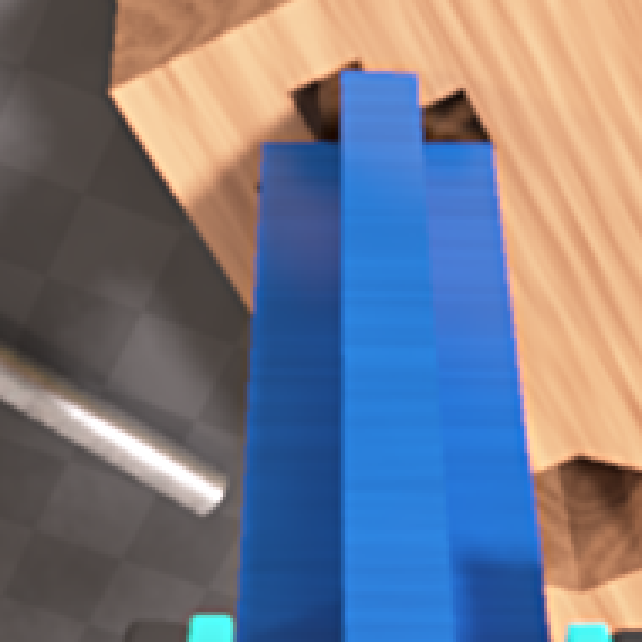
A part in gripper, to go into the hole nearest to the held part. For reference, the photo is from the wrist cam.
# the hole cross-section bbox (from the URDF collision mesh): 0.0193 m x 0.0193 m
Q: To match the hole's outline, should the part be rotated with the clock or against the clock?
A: against

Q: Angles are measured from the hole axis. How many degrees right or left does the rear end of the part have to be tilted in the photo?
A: 2° right.

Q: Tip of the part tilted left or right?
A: Right
